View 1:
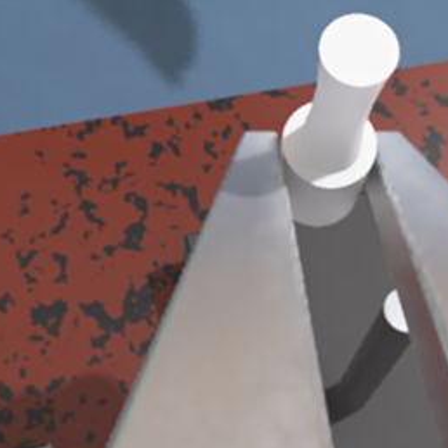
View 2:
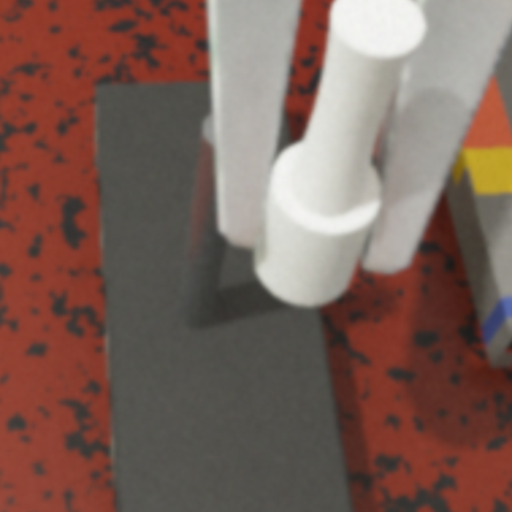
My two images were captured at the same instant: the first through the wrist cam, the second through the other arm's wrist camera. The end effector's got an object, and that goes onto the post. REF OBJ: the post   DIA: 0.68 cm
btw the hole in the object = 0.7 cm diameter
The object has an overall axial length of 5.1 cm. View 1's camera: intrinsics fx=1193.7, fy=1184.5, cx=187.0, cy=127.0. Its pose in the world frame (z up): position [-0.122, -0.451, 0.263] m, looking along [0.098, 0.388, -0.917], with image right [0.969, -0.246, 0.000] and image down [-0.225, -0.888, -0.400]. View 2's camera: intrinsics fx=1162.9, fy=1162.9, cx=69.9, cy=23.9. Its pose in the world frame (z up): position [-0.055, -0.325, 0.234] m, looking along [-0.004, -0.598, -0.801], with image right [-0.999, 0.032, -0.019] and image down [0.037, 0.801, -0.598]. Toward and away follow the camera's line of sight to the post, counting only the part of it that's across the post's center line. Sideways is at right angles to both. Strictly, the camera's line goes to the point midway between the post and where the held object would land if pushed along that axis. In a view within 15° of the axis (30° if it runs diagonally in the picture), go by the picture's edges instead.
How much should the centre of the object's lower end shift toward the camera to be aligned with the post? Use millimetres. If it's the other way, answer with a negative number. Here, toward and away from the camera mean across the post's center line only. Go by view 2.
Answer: -18.3
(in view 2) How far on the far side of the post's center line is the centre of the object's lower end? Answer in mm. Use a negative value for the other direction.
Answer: -18.3
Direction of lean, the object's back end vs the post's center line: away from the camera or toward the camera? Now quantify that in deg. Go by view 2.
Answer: Away, 3°
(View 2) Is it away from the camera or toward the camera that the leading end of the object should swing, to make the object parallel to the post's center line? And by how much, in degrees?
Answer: Away, 3°
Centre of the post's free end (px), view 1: (407, 309)
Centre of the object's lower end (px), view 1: (315, 186)
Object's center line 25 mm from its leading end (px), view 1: (333, 129)
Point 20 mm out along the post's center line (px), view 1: (432, 271)
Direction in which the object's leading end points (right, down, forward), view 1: [0.00, 0.36, 0.93]
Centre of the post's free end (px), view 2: (225, 129)
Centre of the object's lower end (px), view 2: (302, 261)
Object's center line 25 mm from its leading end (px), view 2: (333, 161)
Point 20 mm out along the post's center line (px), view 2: (238, 50)
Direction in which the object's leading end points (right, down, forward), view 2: [0.01, 0.63, 0.77]
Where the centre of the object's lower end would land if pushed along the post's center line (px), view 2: (301, 265)
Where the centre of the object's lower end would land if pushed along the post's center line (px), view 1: (314, 189)
